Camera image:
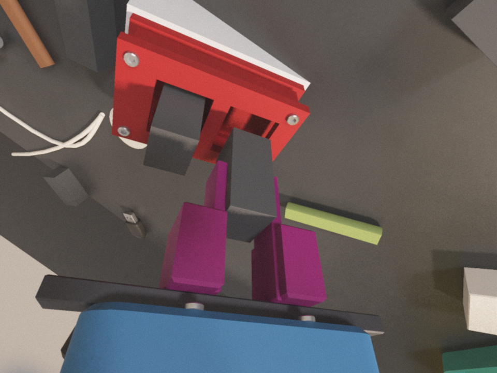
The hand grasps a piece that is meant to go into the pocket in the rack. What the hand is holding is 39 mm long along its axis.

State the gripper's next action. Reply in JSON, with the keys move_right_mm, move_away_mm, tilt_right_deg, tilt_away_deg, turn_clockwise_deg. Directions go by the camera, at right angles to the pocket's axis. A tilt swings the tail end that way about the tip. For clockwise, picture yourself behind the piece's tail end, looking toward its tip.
{"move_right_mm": 0.3, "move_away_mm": 0.5, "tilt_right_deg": 0, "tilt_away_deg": 0, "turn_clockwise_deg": 0}
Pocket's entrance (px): (242, 137)
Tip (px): (242, 150)
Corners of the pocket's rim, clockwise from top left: (230, 105), (279, 123), (252, 162), (209, 150)
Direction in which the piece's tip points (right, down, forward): [0.01, -0.79, 0.61]
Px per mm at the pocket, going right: 2.1
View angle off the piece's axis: 45.0°
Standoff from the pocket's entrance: 9 mm
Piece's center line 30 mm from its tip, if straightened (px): (241, 205)
